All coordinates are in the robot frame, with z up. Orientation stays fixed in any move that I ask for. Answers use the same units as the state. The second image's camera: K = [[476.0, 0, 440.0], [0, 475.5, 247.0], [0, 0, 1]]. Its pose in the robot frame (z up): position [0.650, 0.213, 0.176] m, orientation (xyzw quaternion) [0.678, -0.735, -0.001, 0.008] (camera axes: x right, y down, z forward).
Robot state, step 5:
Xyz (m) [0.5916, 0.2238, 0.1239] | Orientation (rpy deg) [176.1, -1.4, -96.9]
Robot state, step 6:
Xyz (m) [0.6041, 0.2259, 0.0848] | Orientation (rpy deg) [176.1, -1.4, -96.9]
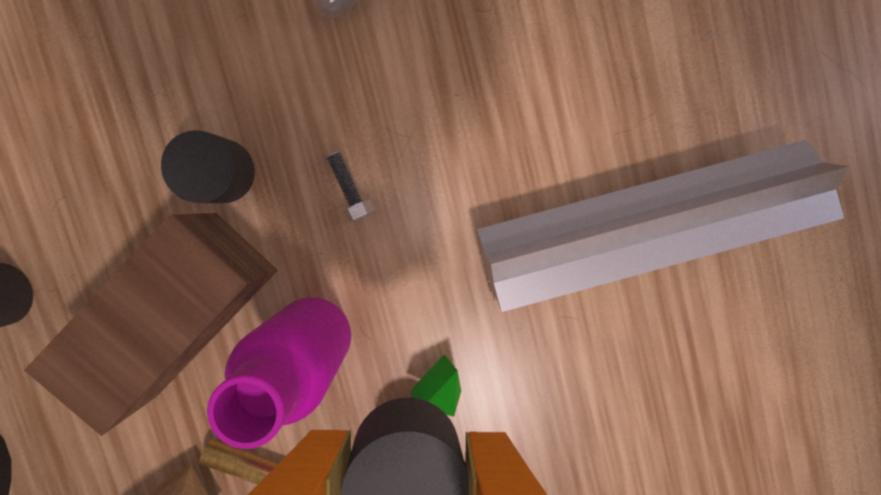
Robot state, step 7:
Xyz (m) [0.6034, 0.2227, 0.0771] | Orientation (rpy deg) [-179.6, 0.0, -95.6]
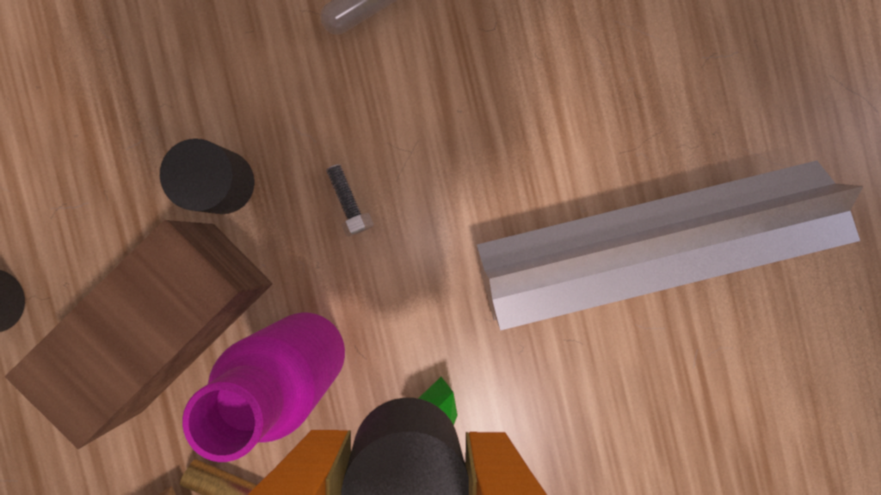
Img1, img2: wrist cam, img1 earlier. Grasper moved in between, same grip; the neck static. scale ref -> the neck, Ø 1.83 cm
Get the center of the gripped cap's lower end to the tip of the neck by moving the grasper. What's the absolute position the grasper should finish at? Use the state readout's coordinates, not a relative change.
[0.6122, 0.2640, 0.0752]
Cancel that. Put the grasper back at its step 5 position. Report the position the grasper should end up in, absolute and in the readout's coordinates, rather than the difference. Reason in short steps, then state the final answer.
Now at [0.6034, 0.2227, 0.0771]
Move by [-0.0118, 0.0011, 0.0468]
x: 0.6034 - 0.0118 = 0.5916
y: 0.2227 + 0.0011 = 0.2238
z: 0.0771 + 0.0468 = 0.1239
So: [0.5916, 0.2238, 0.1239]
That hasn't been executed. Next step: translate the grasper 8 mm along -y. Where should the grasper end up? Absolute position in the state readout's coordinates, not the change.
[0.6034, 0.2147, 0.0771]
